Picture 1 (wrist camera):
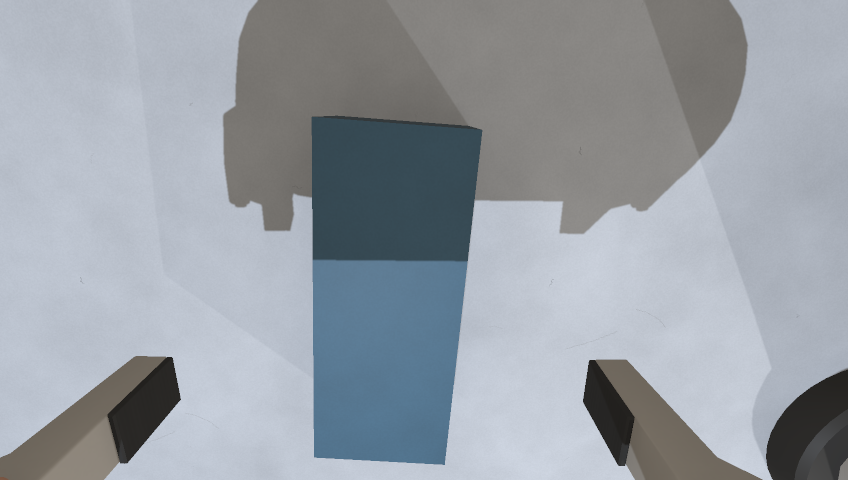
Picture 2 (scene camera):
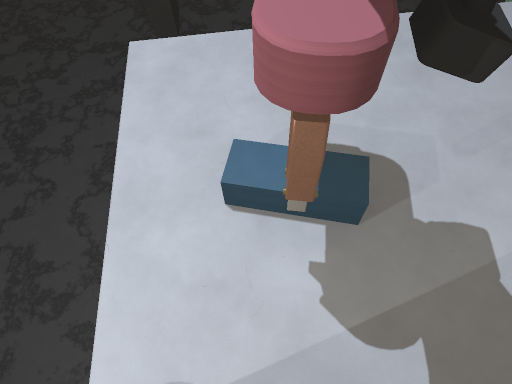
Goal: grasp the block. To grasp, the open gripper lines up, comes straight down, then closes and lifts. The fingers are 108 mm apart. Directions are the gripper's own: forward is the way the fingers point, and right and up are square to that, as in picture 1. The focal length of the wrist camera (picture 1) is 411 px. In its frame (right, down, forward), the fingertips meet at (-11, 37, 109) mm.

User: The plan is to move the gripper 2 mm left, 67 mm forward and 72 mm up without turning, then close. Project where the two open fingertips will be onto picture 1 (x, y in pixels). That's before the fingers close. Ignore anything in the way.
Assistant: (241, 97) and (535, 100)

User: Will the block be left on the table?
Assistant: Yes
